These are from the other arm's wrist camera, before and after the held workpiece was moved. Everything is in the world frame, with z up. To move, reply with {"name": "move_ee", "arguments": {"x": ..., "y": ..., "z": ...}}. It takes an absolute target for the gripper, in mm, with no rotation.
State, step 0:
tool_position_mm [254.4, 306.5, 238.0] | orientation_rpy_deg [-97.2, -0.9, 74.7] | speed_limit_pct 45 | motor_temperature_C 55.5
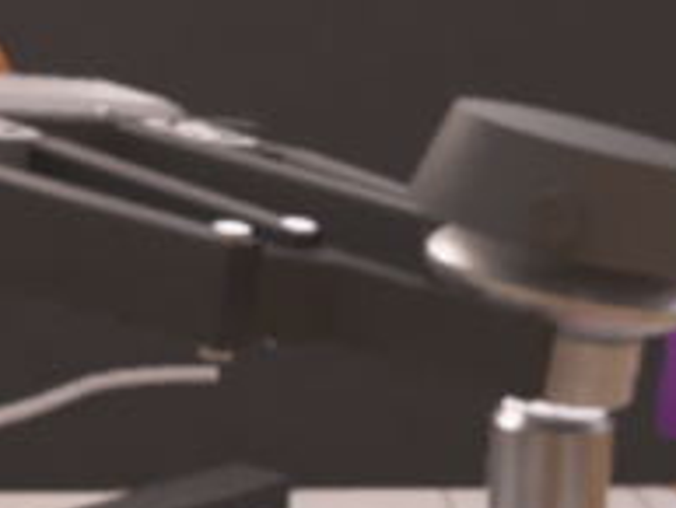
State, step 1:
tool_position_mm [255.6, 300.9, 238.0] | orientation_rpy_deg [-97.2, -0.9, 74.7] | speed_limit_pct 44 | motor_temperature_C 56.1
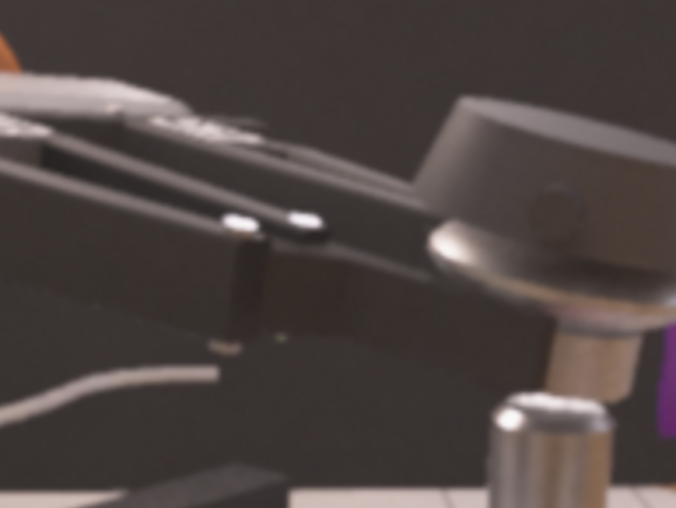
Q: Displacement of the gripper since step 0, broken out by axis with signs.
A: [1.2, -5.6, 0.0]
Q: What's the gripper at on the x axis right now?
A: 255.6 mm
